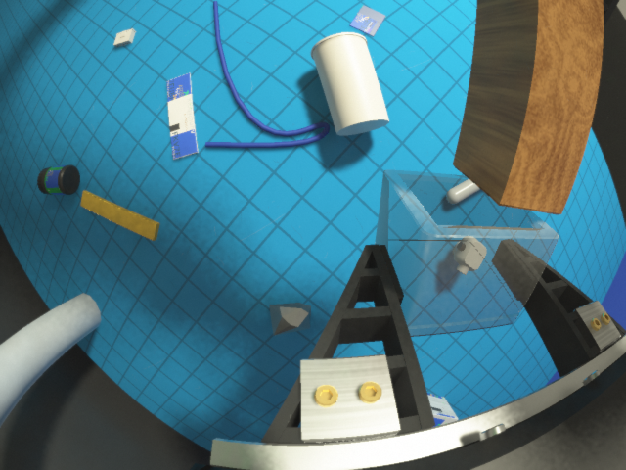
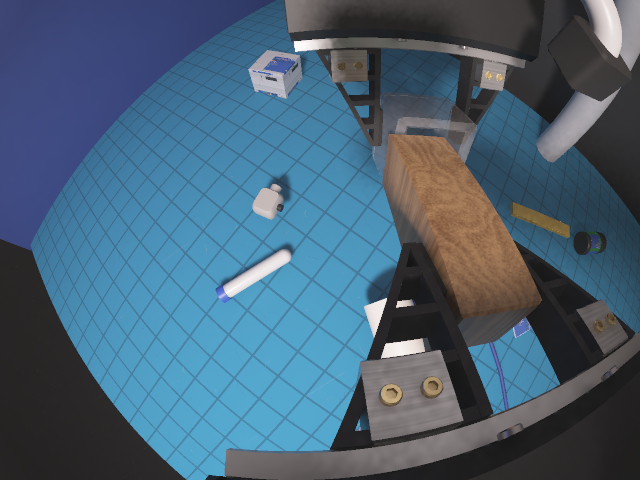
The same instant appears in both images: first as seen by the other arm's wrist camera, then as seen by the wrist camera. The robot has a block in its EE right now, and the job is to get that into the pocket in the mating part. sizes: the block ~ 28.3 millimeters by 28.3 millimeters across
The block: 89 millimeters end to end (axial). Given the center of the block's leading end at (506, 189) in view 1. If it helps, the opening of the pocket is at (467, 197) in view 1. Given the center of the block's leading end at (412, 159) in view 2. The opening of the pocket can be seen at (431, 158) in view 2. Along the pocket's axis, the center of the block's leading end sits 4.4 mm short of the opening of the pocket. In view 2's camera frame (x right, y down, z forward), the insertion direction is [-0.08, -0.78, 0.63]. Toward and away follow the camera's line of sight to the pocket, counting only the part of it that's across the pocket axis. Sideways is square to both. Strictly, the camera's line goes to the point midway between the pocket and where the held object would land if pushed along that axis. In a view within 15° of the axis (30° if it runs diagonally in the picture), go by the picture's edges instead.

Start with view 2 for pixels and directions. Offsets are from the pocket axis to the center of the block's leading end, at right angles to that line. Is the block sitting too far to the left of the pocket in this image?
Yes
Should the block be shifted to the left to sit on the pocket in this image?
No
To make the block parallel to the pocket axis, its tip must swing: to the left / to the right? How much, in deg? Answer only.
left, 1 degree
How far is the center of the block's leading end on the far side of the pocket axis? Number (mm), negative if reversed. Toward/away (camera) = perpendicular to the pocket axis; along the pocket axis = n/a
-9.9
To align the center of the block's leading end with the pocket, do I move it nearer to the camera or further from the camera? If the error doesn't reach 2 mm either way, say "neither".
further
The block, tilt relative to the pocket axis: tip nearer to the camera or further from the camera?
further
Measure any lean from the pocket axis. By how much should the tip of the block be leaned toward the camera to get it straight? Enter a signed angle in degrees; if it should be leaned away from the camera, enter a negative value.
4°
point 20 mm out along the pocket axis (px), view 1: (480, 132)
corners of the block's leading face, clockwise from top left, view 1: (455, 167), (511, 179), (557, 215), (499, 205)
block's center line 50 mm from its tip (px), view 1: (539, 34)
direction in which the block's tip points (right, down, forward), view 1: [-0.05, 0.83, 0.55]
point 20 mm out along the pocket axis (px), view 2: (446, 182)
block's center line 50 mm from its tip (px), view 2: (447, 233)
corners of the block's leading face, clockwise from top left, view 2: (390, 134), (441, 138), (430, 181), (383, 180)
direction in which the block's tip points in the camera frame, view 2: [-0.02, -0.75, 0.66]
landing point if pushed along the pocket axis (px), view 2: (409, 154)
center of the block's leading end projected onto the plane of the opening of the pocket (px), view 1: (503, 202)
